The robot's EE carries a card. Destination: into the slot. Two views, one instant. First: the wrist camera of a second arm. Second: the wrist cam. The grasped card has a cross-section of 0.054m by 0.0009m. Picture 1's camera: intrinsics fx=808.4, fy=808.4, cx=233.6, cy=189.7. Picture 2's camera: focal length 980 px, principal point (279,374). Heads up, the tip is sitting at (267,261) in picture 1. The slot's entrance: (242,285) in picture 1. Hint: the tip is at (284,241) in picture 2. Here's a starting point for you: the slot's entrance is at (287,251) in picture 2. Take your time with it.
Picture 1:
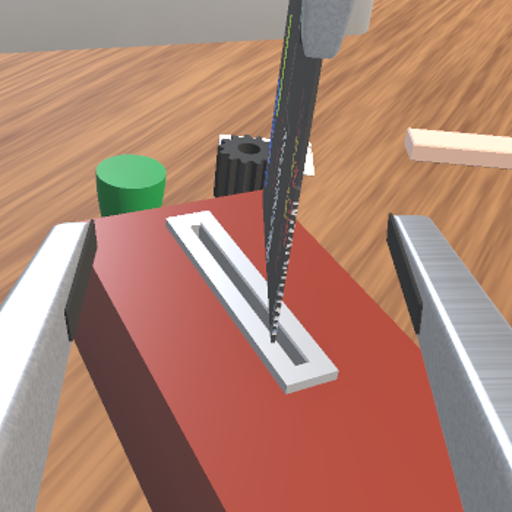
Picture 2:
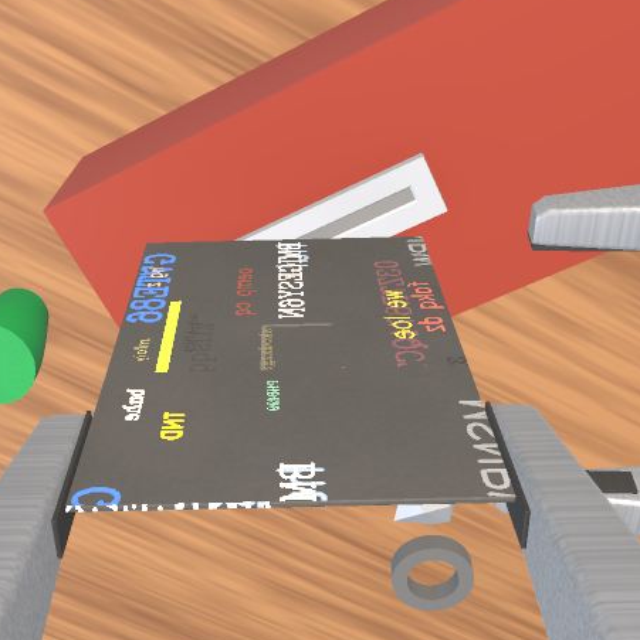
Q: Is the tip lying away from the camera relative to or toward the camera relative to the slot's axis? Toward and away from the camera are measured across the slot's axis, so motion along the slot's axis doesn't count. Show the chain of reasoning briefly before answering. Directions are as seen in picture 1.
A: Picture 1: tip at (267,261), slot at (242,285)
Picture 2: tip at (284,241), slot at (287,251)
Let g be the gap along the axis, d the offset away from picture 1's camera, and s the offset to the right in picture 1
s ≈ 5.2 mm
In picture 1 it looks 6.2 mm out along the axis: 0.8 g + 0.6 d - 0.01 s = 6.2
In picture 2 it looks -0.8 mm across the axis (right is positive): -1.0 d = -0.8
Solving: g = 7.2 mm, d = 0.8 mm
So: Away
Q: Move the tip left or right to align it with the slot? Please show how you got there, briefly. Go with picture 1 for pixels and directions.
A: Tip at (267,261), slot at (242,285)
Gap along the axis ≈ 7.3 mm
Pushed straight in, it lands at (264,286)
Its miss has a component of 21.9 px right
Scale that way ≈ 4.23 px/mm
Offset = 21.9 / 4.23 = 5.2 mm
So: Left
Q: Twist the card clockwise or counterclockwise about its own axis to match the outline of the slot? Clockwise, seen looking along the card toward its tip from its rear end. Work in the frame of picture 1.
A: Counterclockwise
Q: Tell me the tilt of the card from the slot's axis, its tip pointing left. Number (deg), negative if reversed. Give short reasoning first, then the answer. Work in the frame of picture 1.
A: Tip at (267,261)
50 mm back along its center line: (297,63)
If it were straight, that would be at (295,59)
The difference has a component of 2.2 px right
At about 5.02 px/mm, that's 2.2 / 5.02 = 0.4 mm
Its rear end leans asin(0.4 / 50) = 0° that way
So: 0
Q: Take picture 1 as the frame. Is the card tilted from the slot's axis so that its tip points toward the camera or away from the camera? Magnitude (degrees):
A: Away, 3°
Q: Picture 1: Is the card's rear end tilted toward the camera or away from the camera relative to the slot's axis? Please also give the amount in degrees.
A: Toward, 3°
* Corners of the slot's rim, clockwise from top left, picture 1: (189,224), (199,222), (307,361), (295,364)
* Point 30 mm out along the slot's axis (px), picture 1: (255,175)
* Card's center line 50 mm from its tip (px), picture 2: (286,362)
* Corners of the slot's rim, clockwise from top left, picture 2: (166,300), (410,188), (415,200), (173,310)
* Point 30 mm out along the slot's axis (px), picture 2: (280,315)
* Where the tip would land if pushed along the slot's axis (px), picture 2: (285,228)
